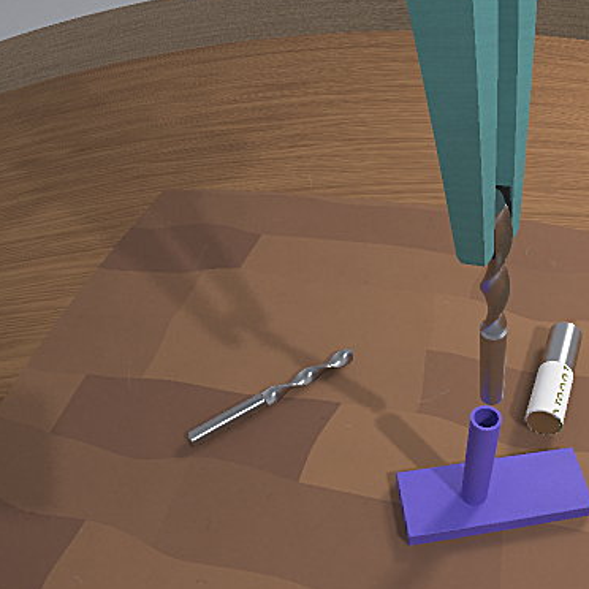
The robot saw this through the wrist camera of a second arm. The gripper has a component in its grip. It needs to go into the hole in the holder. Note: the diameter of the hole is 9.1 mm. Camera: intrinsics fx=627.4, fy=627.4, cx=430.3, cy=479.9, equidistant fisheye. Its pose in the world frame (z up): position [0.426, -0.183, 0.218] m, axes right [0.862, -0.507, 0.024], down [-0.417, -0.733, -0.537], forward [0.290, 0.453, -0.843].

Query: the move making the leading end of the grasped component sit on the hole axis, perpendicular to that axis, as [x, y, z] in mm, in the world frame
[-2.3, -1.6, 0.0]

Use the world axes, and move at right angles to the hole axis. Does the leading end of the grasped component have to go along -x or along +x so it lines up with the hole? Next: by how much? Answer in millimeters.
-x, 2.3 mm

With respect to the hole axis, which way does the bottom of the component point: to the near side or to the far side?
Far side

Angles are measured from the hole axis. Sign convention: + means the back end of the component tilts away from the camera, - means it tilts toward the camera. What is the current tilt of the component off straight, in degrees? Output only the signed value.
-12

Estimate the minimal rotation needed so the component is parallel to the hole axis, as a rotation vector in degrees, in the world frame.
[-7, 10, 0]

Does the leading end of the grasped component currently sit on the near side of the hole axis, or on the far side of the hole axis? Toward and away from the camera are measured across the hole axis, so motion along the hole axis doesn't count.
Far side

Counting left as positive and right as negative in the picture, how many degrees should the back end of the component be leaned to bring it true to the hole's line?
-3°

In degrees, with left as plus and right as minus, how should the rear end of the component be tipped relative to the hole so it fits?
-3°
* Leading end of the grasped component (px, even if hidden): (491, 395)
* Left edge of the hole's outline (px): (473, 415)
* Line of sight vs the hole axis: 39°
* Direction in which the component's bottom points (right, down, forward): [0.07, 0.36, 0.93]
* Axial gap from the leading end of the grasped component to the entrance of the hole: 9.6 mm
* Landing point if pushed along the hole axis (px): (488, 412)
